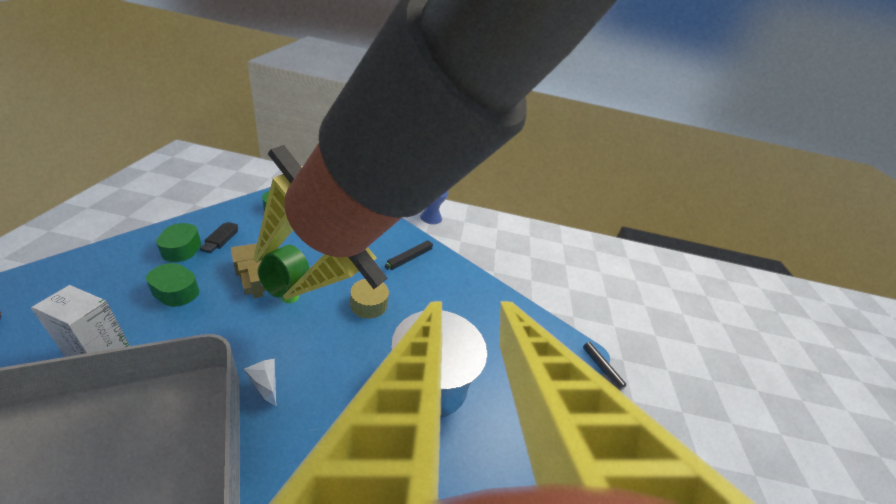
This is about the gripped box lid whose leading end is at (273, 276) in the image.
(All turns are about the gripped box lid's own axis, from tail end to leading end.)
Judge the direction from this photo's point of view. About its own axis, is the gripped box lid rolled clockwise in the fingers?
no
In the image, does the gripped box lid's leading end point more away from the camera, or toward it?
toward
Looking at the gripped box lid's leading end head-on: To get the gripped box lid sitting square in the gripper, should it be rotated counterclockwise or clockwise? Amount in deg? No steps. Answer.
clockwise, 9 degrees
